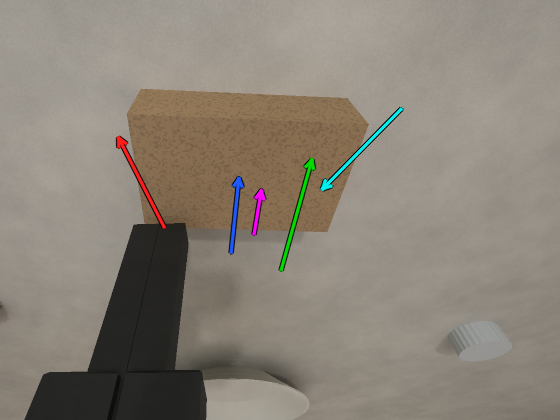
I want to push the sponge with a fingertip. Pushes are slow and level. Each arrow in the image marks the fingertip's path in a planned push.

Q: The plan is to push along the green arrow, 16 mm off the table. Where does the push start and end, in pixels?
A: From (281, 269) to (311, 160)

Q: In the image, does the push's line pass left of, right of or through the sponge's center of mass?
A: Right of it

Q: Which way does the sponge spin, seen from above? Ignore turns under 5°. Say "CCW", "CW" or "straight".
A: CCW
